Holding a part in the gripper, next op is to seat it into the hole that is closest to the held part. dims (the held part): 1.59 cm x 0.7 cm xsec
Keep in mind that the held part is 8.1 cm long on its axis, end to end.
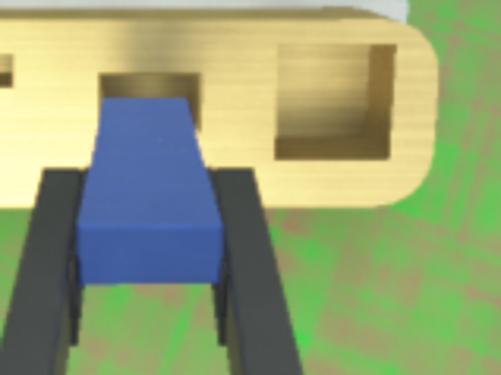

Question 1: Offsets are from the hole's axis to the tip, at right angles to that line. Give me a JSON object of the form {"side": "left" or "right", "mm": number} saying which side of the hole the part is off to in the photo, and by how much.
{"side": "left", "mm": 1.2}
